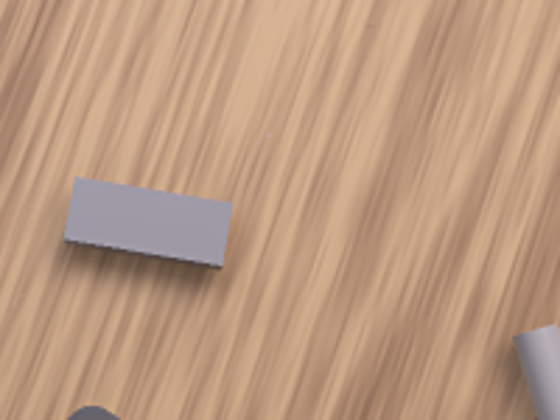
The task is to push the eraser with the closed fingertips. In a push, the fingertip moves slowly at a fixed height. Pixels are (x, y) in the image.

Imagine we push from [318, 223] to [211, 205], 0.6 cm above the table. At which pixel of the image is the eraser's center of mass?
[148, 223]

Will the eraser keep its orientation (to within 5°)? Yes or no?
No
